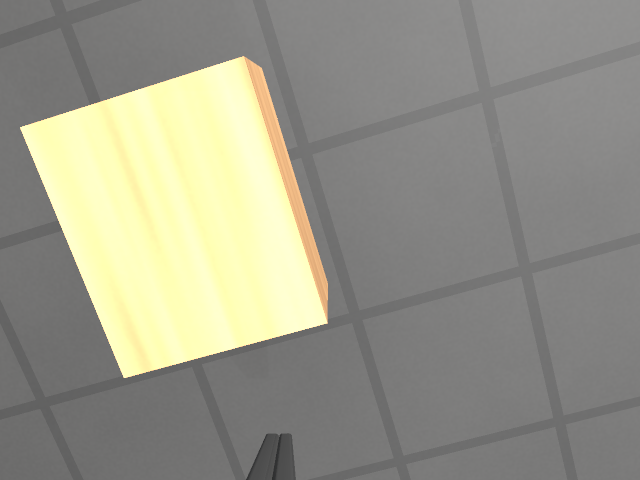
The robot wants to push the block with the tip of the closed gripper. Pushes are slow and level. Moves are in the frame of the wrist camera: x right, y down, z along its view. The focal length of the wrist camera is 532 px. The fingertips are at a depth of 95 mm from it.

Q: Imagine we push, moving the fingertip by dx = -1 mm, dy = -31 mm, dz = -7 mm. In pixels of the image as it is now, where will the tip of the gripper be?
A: [268, 284]

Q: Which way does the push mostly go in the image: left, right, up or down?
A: up

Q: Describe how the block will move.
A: It slides, and turns counterclockwise by about 15° (seen from above).

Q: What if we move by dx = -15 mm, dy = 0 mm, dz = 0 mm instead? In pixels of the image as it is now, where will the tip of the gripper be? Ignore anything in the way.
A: [194, 452]
